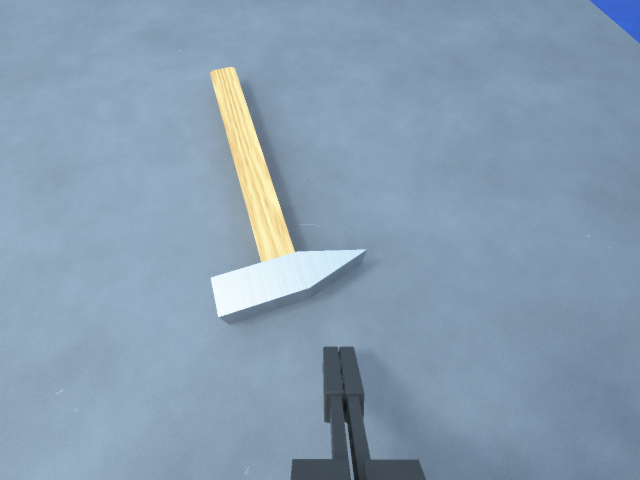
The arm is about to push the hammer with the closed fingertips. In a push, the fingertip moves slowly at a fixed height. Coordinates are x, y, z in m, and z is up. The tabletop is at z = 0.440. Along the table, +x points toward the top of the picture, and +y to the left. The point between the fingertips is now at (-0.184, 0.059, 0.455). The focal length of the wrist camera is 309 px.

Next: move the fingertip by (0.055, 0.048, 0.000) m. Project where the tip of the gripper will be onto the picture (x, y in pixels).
(248, 250)

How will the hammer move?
It slides, and turns clockwise by about 20° (seen from above).
